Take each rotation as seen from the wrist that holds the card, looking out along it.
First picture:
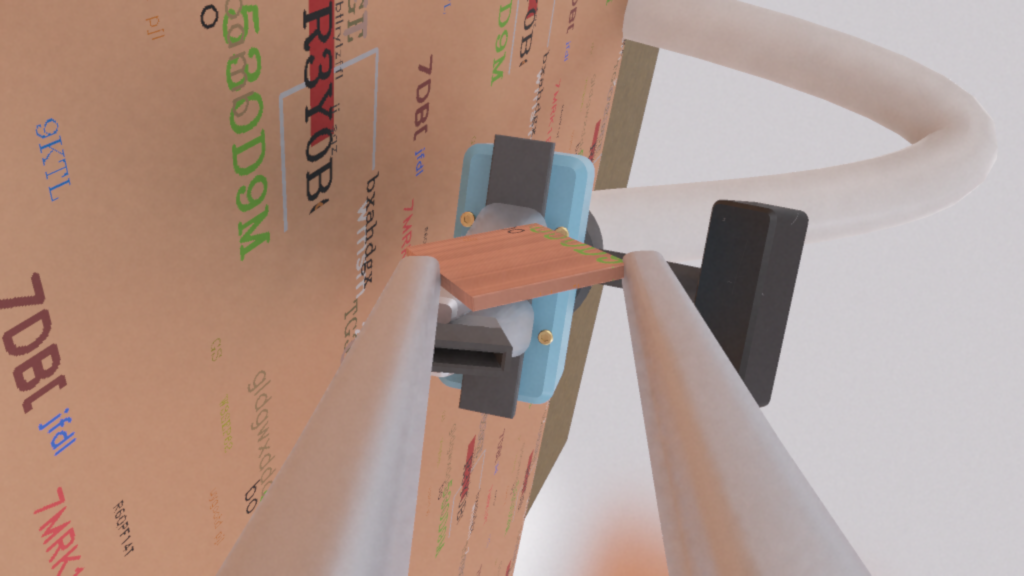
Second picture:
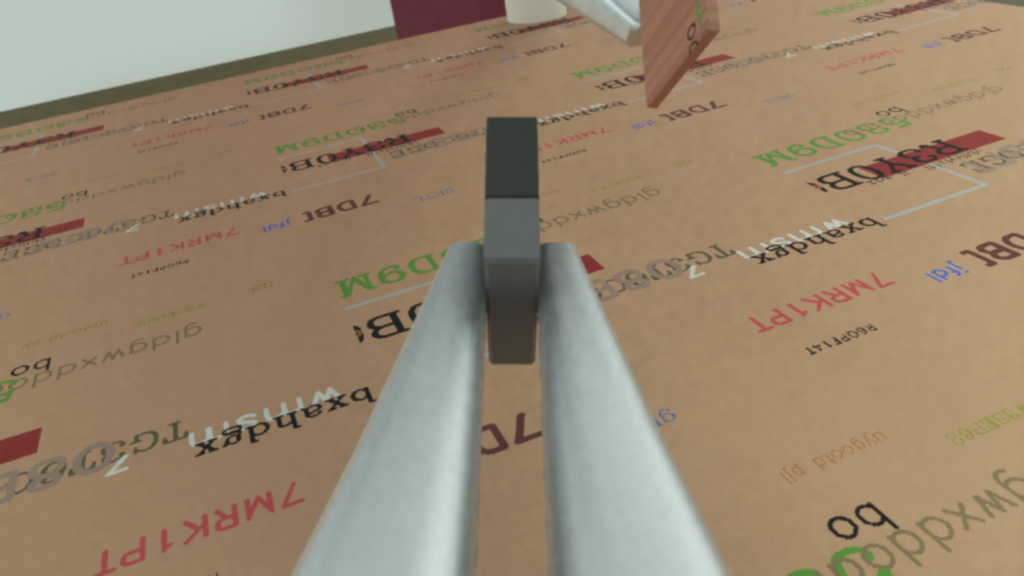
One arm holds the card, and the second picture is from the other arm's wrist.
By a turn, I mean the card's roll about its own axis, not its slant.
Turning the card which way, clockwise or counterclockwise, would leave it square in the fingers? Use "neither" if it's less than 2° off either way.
clockwise
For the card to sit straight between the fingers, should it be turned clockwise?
yes
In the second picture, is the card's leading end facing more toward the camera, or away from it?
toward
